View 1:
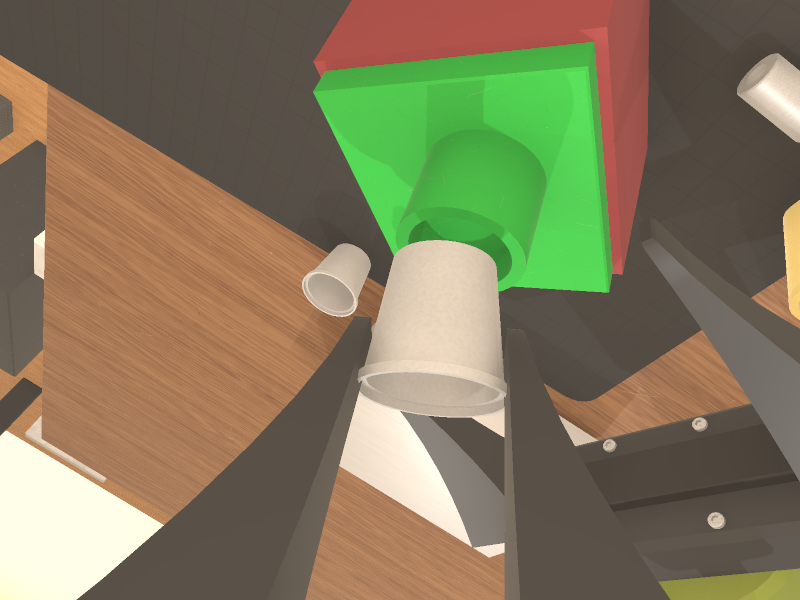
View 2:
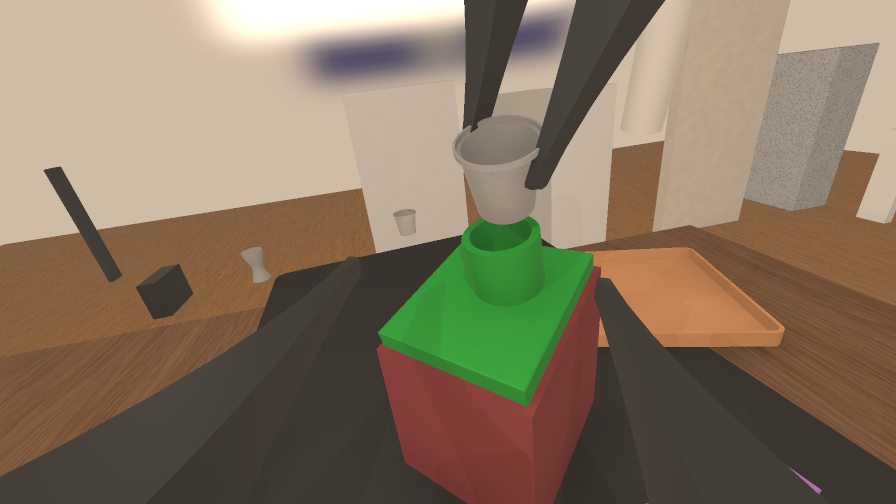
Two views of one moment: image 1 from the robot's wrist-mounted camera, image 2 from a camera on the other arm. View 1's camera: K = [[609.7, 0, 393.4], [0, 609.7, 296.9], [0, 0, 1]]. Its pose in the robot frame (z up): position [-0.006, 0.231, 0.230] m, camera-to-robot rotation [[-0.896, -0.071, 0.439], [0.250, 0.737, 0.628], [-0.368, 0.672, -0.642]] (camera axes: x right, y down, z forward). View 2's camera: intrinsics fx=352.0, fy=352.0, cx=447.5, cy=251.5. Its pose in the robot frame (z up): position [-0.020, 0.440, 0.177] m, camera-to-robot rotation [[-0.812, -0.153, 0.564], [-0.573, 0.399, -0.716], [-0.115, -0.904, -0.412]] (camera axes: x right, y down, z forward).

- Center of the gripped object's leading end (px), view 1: [444, 266]
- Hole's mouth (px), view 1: [459, 253]
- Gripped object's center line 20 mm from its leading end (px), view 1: [436, 349]
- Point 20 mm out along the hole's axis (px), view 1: [436, 321]
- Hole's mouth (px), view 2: [499, 232]
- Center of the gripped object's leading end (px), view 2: [505, 204]
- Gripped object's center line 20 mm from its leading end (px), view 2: [501, 163]
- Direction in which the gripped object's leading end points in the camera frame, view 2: [0.21, 0.66, 0.72]
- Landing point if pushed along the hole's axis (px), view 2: [508, 224]
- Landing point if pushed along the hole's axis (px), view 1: [455, 234]
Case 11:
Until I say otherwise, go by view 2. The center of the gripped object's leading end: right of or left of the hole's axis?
Right
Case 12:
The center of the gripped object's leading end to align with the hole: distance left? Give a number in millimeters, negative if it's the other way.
4.3
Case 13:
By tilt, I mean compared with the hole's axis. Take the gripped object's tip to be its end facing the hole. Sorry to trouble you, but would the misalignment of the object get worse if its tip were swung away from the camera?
Yes
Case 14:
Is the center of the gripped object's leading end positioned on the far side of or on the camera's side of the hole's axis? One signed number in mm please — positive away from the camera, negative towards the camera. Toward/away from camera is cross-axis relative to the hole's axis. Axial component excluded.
5.5
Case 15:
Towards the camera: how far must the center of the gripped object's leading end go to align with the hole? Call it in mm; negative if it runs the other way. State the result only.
5.5
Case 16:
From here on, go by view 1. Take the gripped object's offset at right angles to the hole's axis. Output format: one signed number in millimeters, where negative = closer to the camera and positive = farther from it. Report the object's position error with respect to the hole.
-6.6
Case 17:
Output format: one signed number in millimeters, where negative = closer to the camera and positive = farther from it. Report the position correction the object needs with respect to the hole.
6.6
